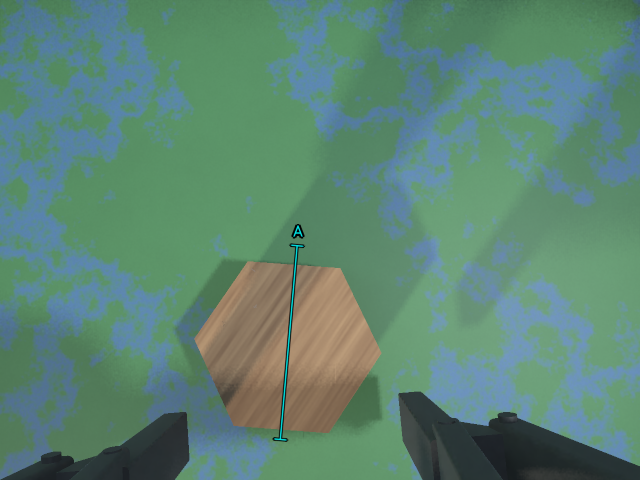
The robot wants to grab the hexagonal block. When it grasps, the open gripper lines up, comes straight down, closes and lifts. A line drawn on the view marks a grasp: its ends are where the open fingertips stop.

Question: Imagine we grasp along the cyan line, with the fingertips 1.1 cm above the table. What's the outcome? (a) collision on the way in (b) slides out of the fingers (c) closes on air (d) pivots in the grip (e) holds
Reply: e

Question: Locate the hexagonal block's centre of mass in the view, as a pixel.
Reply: (290, 341)
